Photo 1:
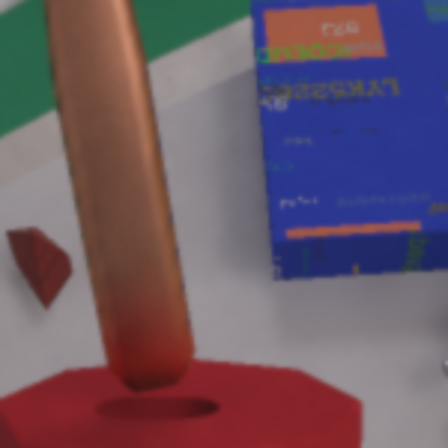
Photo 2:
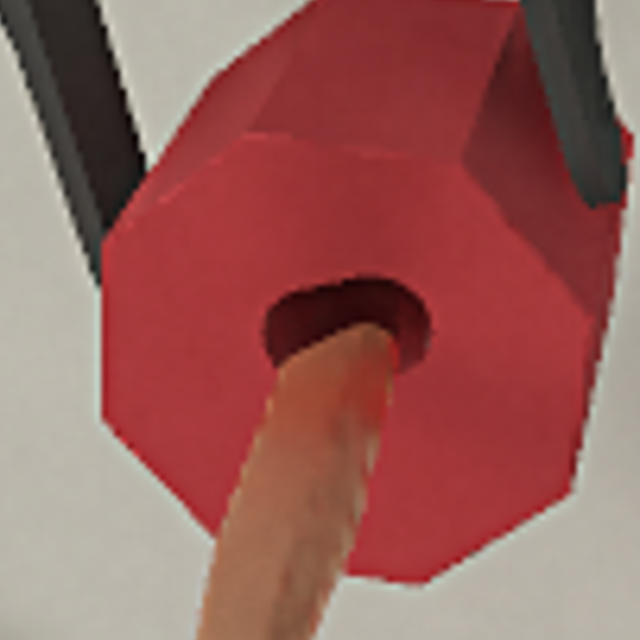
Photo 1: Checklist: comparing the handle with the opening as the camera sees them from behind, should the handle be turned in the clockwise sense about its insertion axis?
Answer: Yes
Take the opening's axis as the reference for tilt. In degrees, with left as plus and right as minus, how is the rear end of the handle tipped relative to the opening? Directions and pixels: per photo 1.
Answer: +9°
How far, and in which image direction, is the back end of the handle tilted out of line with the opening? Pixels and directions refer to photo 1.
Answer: 9° to the left
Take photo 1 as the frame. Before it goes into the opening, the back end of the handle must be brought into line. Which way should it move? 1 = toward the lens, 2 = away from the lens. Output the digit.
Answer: 2
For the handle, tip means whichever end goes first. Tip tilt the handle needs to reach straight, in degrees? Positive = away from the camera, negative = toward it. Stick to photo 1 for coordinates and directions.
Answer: -7°
